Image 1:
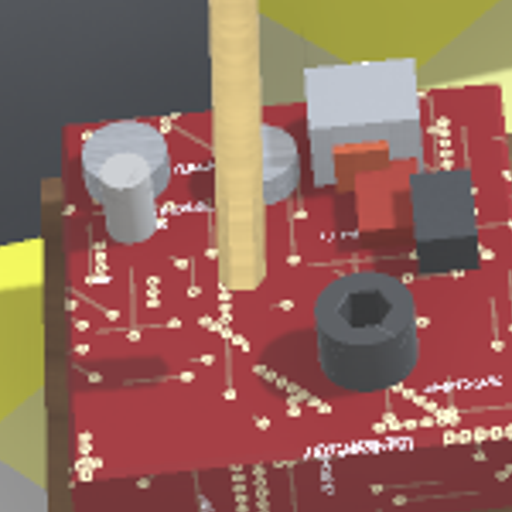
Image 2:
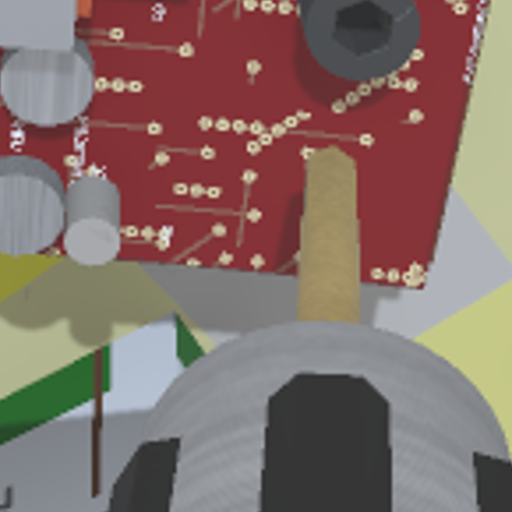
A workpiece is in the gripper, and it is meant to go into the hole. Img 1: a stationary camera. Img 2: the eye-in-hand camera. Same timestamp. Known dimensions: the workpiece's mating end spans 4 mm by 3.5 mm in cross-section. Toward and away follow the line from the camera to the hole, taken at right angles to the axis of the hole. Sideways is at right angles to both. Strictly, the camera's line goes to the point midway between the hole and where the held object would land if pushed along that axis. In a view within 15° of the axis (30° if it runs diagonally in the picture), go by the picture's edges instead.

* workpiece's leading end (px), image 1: (242, 279)
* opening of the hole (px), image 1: (364, 308)
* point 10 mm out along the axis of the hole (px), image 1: (355, 226)
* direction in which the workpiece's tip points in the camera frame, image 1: [-0.01, 0.85, 0.52]
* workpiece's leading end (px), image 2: (330, 168)
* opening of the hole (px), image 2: (363, 29)
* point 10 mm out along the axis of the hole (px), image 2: (381, 88)
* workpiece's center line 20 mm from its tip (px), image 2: (328, 294)
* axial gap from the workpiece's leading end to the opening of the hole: 0.36 cm
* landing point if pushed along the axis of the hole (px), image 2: (324, 146)
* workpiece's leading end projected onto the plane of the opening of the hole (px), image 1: (245, 308)

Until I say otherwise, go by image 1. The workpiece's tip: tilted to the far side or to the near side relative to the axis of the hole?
near side

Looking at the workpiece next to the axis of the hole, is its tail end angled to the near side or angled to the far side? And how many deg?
7 degrees to the far side

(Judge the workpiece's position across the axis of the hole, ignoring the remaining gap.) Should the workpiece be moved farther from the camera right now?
No

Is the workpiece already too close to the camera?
No

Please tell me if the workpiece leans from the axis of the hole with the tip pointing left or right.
left

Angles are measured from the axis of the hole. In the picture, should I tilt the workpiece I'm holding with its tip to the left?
No

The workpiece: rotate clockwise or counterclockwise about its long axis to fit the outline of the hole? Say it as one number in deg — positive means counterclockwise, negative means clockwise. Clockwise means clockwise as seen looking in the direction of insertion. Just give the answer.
0
